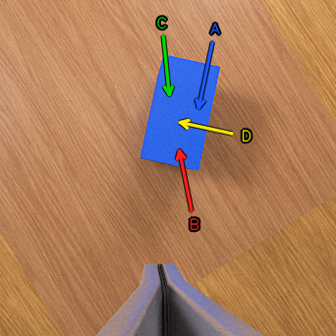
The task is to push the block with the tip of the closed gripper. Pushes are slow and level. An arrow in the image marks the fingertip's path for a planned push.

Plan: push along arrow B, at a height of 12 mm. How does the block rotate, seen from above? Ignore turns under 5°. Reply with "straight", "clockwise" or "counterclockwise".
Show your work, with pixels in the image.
The push goes from (191, 210) to (179, 150).
In the image, it goes mostly up.
The center of mass is at (175, 117).
The push's line passes through the center of mass.
Pushing up, through the center of mass, slides it with almost no turn.
Answer: straight
